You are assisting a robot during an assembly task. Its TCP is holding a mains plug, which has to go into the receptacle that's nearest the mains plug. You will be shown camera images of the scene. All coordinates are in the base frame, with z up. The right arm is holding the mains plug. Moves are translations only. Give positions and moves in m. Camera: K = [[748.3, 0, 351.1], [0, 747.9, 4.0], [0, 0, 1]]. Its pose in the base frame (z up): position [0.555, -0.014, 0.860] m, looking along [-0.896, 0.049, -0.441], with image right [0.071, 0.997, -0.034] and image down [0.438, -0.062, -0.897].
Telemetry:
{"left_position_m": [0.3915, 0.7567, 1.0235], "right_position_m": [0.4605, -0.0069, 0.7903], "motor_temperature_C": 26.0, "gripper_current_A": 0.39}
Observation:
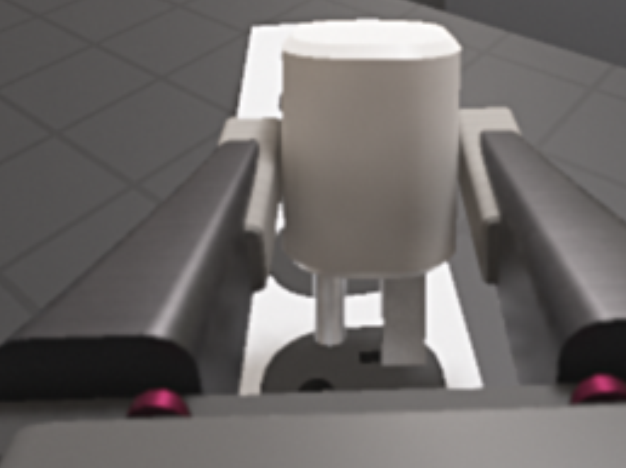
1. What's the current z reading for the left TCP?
1.0235
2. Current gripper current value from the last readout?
0.39 A
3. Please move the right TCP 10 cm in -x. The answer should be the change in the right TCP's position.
[-0.1000, 0.0000, 0.0000]
